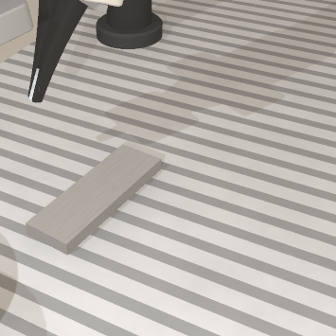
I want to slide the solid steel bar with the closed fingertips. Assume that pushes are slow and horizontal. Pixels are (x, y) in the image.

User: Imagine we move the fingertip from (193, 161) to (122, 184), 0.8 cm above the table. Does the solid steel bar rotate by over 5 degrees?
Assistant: Yes
